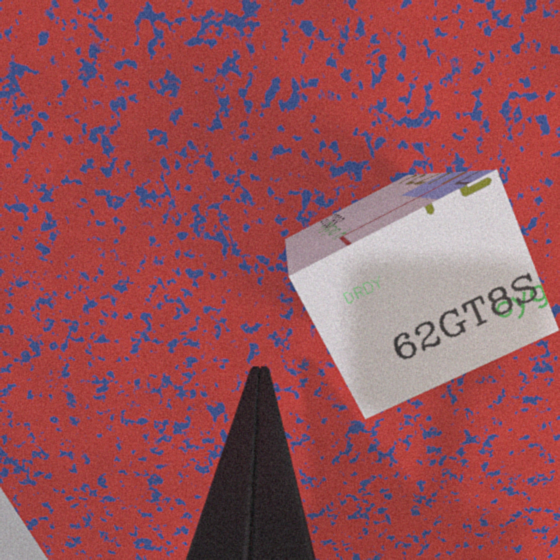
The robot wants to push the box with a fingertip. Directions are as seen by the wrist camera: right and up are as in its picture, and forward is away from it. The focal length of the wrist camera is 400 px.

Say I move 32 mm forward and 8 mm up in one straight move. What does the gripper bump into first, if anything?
Nothing

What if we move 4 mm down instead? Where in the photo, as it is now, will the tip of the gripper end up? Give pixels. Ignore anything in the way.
(260, 380)

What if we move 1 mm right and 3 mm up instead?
(261, 359)

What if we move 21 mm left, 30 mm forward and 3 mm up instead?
(213, 347)

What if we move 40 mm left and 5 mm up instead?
(145, 354)

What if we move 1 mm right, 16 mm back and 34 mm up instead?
(259, 270)

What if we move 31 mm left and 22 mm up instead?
(172, 305)

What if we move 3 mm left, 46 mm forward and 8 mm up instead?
(258, 329)

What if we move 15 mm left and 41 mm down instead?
(217, 487)
